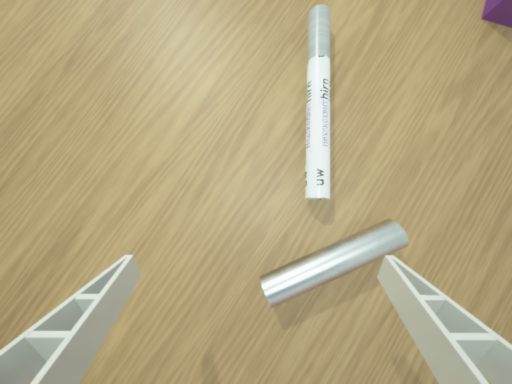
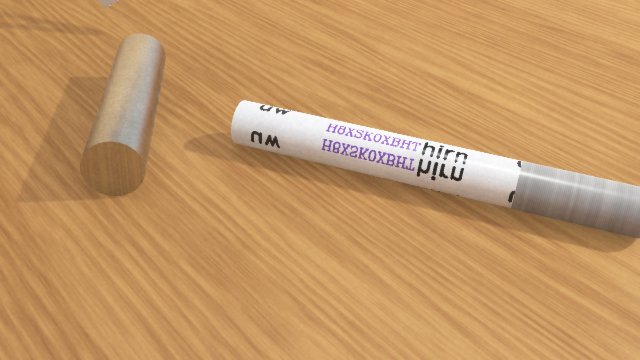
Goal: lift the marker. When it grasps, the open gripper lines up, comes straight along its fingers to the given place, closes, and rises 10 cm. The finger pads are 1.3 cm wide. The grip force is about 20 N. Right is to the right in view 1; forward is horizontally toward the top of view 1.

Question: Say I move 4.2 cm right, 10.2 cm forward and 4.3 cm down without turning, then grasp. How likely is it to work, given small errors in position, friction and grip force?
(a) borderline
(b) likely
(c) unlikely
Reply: b
